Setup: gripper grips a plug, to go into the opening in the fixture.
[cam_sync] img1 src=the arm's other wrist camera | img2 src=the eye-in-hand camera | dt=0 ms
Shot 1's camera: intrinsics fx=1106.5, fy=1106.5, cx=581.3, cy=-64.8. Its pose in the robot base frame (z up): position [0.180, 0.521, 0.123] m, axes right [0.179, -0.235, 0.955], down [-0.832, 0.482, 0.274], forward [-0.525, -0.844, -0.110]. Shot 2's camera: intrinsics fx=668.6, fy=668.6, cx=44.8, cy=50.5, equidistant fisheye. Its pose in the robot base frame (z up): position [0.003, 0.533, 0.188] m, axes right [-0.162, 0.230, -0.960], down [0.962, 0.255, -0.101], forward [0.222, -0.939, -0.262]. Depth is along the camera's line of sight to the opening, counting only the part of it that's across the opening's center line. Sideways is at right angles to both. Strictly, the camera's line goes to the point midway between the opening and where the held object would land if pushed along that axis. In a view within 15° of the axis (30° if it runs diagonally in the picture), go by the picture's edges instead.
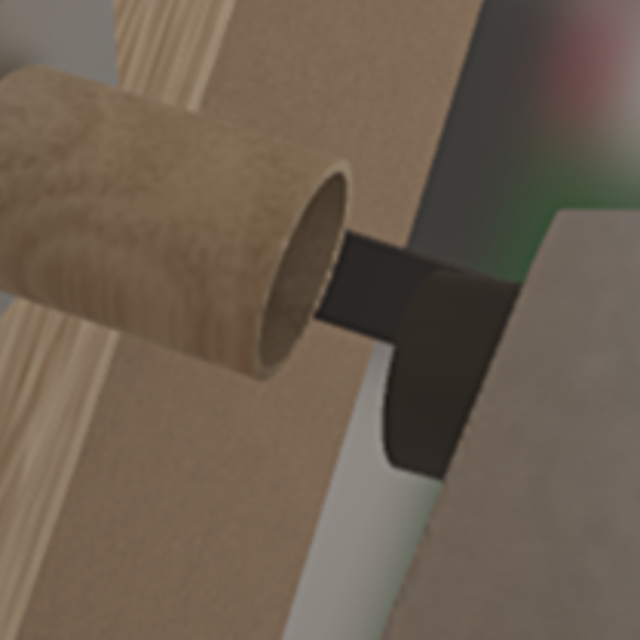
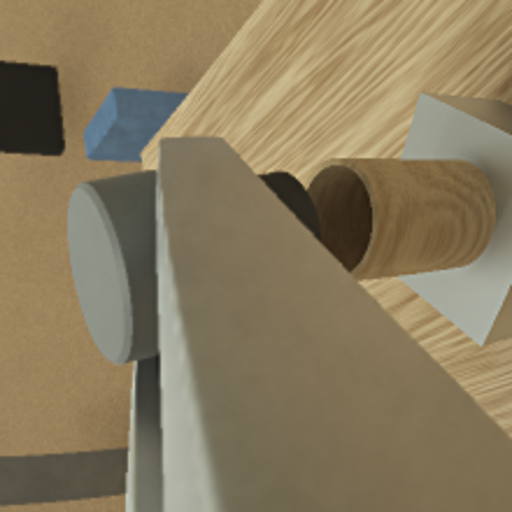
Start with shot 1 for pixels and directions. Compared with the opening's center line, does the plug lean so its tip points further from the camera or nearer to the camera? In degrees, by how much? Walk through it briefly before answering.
If it were straight, the plug would be seen about 83° from end-on
It's seen about 71° from end-on
Its tail end leans 83 - 71 = 12° nearer to the camera, so its tip points further from the camera
Answer: Further, 12 deg
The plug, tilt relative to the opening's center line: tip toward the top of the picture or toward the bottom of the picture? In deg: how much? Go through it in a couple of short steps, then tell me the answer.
Tip at [421, 367]
10 mm back along its center line: [496, 382]
If it were straight, that would be at [496, 392]
The difference has a component of 9.6 px toward the top of the picture
At about 8.7 px/mm, that's 9.6 / 8.7 = 1.1 mm
Its tail end leans asin(1.1 / 10) = 6° that way, so its tip points toward the bottom of the picture
Answer: Down, 6 deg
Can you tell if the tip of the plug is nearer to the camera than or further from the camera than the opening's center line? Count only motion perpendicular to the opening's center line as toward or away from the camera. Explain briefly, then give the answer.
Shot 1: tip at [421, 367], opening at [306, 267]
Shot 2: tip at [288, 227], opening at [334, 221]
Let g be the gap along the axis, d the offset away from shot 1's camera, and s the offset downward in shot 1
s ≈ 7.0 mm
In shot 1 it looks 17.9 mm out along the axis: 0.97 g + 0.25 d - 0.01 s = 17.9
In shot 2 it looks 0.9 mm across the axis (down is positive): -0.99 d - 0.14 s = 0.9
Solving: g = 19.0 mm, d = -1.9 mm
Answer: Nearer
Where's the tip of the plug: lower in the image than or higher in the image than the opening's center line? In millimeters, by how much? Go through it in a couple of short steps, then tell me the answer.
Tip at [421, 367], opening at [306, 267]
Gap along the axis ≈ 19.0 mm
Pushed straight in, it lands at [282, 320]
Its miss has a component of 57.6 px toward the bottom of the picture
Scale that way ≈ 8.28 px/mm
Offset = 57.6 / 8.28 = 7.0 mm
Answer: Lower, 7.0 mm
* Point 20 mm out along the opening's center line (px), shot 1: [449, 314]
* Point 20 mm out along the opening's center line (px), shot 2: [264, 223]
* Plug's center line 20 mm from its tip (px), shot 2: [202, 249]
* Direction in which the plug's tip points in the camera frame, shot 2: [0.97, -0.12, 0.23]
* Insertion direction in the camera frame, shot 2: [0.96, 0.10, 0.26]
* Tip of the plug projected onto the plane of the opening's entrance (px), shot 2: [355, 224]
